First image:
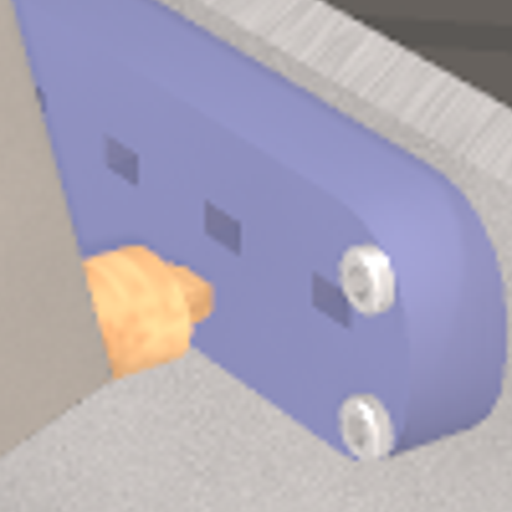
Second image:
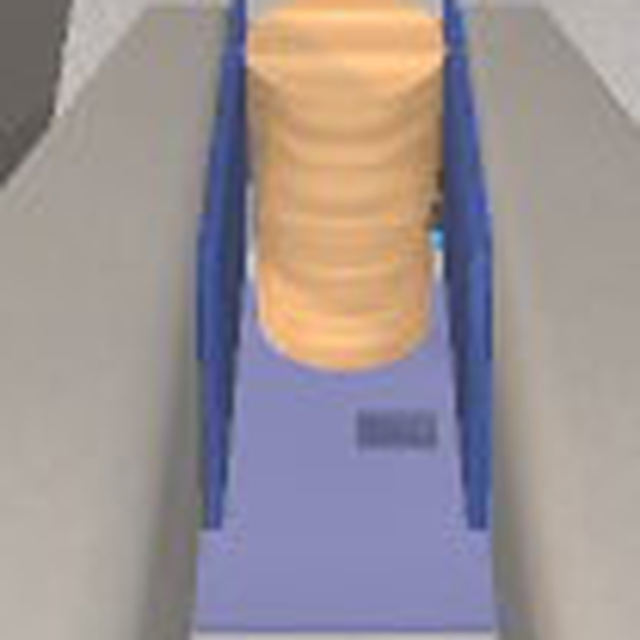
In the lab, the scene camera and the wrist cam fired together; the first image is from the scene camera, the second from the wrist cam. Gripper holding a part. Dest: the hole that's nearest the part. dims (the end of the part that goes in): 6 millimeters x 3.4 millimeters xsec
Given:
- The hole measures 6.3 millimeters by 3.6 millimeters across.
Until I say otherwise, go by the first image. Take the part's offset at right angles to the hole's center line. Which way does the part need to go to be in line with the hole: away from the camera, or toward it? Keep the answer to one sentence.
It needs to go away from the camera.

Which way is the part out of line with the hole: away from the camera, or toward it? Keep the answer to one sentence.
It is out of line toward the camera.

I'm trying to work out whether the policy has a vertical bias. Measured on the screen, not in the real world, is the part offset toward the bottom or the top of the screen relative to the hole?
Bottom

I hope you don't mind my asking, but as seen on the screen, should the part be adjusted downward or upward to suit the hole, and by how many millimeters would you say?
Upward, 5 mm
